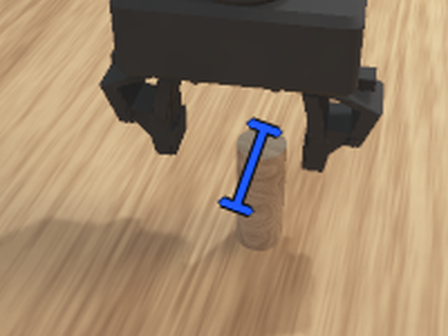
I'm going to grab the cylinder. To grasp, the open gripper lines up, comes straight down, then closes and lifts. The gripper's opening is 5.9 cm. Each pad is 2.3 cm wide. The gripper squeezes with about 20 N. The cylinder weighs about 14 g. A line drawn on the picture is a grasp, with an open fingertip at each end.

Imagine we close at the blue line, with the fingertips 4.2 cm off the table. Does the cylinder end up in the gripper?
Yes.
